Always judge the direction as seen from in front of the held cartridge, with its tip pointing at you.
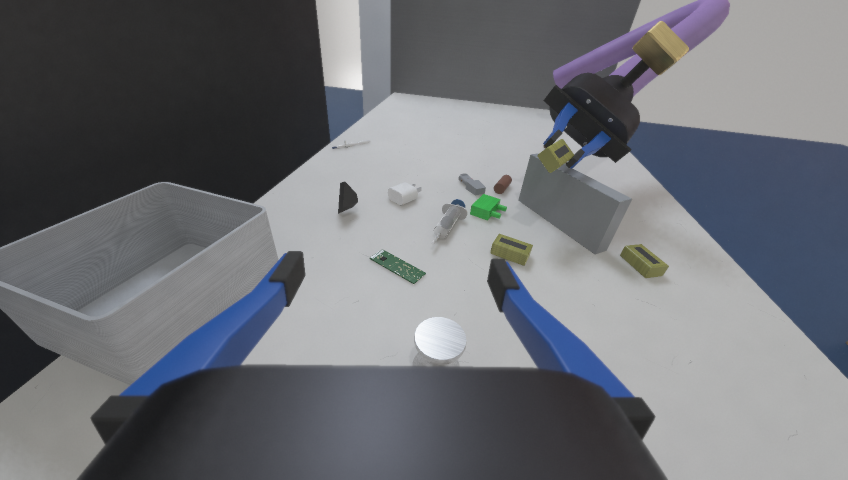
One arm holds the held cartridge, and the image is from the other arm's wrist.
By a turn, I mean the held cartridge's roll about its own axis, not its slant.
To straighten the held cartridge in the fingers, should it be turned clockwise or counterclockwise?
counterclockwise
